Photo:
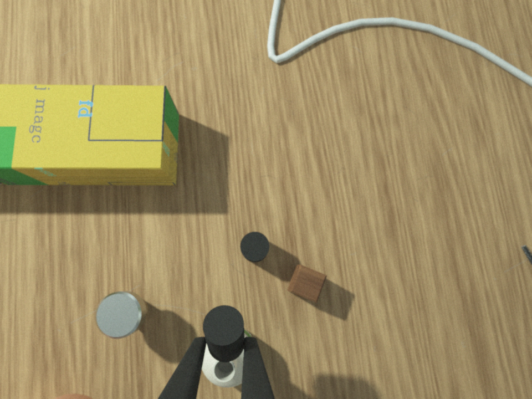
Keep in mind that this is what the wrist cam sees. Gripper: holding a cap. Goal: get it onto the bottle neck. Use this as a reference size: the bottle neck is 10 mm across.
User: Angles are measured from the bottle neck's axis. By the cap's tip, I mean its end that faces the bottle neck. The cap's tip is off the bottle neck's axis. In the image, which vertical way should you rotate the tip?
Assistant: Up
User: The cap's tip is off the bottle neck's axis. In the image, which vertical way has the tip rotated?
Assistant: Down
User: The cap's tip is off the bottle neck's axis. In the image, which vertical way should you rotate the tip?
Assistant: Up
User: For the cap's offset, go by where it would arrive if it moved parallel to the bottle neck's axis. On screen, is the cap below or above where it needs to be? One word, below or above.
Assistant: above
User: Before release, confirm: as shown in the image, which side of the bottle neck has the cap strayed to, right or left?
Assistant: Right
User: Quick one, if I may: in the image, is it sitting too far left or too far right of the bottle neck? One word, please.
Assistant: right
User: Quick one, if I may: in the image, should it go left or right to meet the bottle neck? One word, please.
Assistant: left
